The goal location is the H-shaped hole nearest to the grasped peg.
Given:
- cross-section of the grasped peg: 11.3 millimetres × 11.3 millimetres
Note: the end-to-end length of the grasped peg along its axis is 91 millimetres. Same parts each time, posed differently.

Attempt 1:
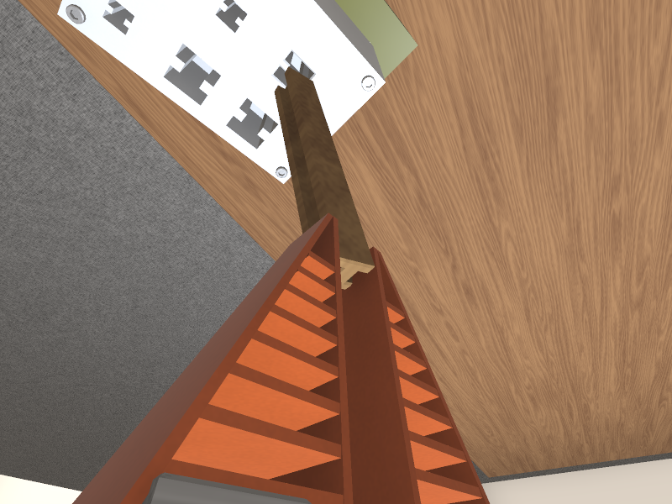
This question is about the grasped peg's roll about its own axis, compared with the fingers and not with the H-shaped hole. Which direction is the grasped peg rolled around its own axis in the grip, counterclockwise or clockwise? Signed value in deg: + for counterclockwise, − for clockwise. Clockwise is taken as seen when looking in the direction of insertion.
+9
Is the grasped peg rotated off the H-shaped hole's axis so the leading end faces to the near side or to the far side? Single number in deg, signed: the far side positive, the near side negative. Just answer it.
-6
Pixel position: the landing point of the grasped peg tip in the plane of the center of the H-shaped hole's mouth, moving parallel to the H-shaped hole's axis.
[296, 70]
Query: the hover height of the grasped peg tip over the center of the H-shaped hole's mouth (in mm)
19.3 mm

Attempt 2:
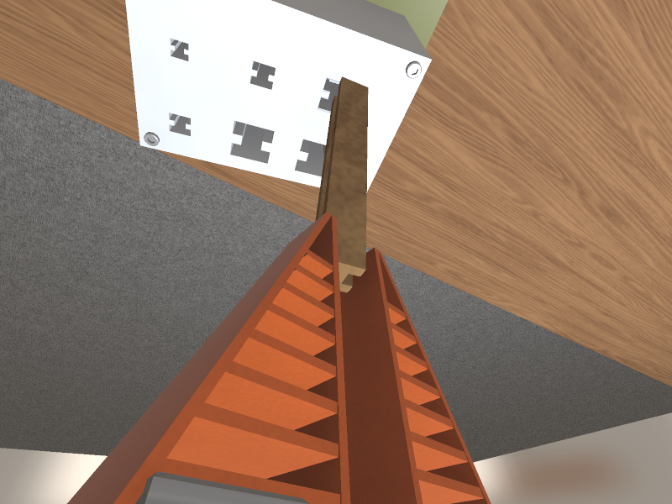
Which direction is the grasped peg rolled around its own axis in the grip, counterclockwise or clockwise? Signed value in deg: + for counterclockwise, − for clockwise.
+23
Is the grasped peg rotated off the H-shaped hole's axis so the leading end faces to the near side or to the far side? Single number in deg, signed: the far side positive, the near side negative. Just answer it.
-2
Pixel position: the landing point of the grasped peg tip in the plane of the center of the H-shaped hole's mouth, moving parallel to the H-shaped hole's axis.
[348, 87]
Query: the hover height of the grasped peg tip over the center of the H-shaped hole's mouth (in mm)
6.1 mm

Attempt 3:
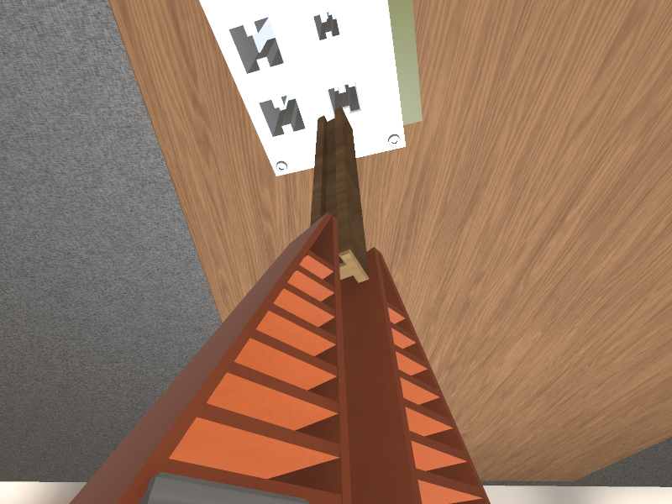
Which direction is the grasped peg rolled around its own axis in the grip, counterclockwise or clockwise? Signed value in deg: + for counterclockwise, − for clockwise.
-19
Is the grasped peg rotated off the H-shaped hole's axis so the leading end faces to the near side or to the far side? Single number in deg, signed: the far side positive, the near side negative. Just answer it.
+2
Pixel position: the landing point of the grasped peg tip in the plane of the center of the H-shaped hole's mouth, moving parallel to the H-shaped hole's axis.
[335, 102]
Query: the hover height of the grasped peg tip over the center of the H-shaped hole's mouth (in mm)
23.7 mm

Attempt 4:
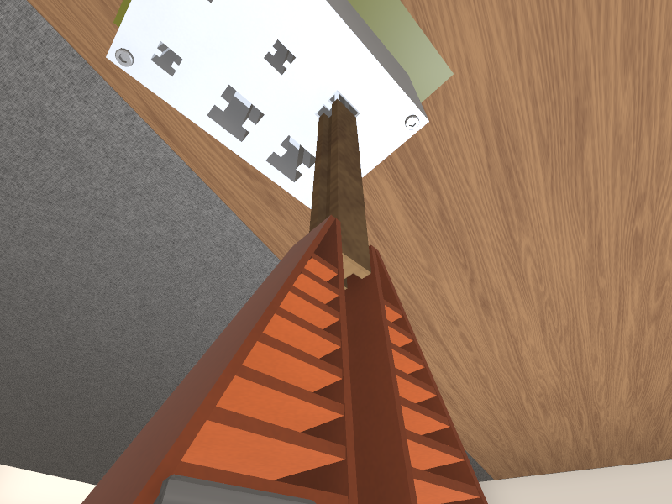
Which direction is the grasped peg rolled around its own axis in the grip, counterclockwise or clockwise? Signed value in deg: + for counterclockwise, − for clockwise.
0
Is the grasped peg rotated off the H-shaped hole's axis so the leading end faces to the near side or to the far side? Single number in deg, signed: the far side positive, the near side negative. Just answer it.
0
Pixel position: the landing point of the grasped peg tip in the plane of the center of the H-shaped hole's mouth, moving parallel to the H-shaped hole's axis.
[337, 113]
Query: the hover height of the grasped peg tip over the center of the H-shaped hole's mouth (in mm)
3.4 mm

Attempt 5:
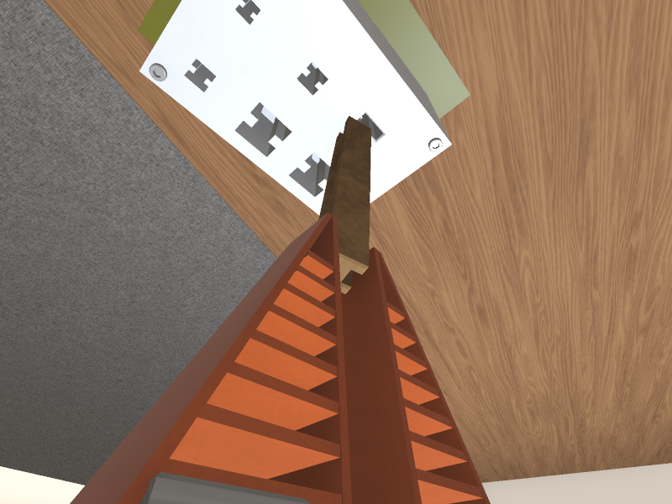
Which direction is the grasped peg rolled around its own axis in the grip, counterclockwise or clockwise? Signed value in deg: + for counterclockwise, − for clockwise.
+16
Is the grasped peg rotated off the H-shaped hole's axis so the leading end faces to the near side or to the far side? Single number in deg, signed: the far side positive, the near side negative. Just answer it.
+5
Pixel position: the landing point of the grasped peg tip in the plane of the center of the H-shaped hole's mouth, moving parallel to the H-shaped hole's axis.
[353, 132]
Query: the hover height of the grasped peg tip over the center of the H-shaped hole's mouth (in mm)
0.9 mm

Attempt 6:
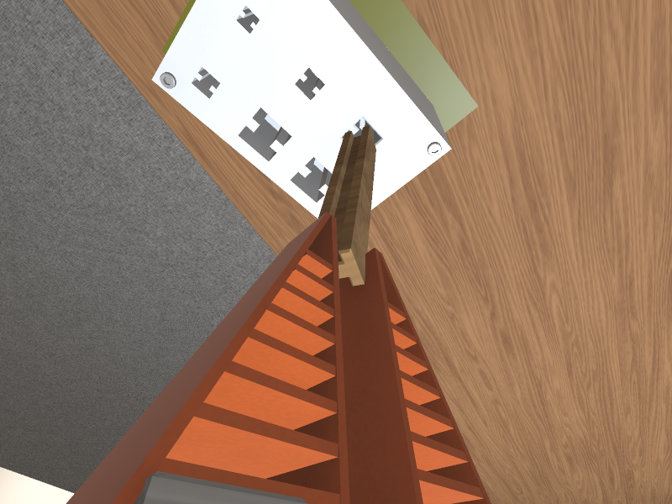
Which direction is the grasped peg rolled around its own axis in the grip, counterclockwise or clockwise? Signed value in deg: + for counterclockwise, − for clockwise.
-26
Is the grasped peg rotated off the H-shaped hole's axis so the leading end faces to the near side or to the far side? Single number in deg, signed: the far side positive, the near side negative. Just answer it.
+2
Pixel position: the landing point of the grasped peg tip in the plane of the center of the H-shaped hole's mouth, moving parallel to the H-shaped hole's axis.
[361, 138]
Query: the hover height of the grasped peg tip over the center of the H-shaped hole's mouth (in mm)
2.3 mm

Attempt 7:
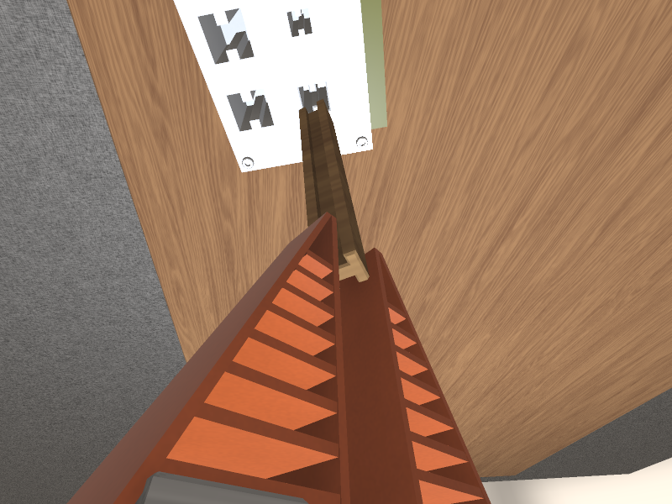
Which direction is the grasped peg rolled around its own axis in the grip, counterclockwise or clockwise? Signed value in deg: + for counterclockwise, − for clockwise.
-24
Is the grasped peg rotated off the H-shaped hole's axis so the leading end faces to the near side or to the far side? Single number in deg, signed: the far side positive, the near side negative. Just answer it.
-1
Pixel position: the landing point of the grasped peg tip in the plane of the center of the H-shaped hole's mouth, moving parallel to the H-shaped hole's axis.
[314, 94]
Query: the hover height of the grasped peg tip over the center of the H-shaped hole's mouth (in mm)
24.9 mm

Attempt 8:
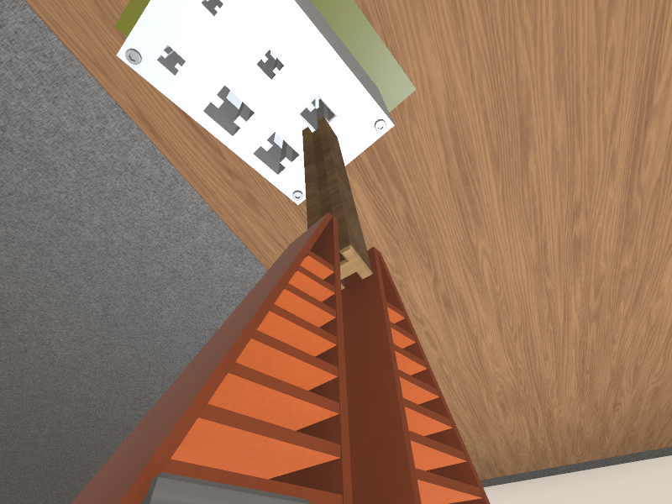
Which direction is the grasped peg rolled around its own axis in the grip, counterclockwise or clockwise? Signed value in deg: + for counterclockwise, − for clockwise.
-14
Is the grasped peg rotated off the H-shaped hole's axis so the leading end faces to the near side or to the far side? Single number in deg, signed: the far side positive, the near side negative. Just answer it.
+3
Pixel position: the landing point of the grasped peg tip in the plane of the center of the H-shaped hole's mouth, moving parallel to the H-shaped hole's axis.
[319, 109]
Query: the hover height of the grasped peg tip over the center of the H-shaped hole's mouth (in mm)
29.7 mm
